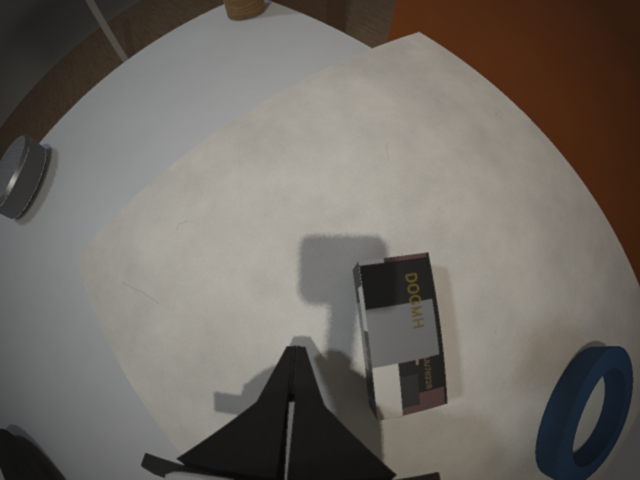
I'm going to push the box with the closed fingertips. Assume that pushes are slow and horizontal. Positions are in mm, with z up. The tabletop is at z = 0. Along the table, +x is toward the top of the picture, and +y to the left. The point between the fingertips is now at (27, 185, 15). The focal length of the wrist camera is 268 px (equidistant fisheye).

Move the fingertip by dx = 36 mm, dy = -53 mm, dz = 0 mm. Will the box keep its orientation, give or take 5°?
No

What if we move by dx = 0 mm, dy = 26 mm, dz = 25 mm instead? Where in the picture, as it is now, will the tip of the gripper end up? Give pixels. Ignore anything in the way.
(219, 354)

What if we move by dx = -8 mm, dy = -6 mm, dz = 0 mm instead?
(309, 367)

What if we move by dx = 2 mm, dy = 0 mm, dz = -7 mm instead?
(297, 344)

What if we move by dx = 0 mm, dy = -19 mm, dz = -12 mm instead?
(337, 347)
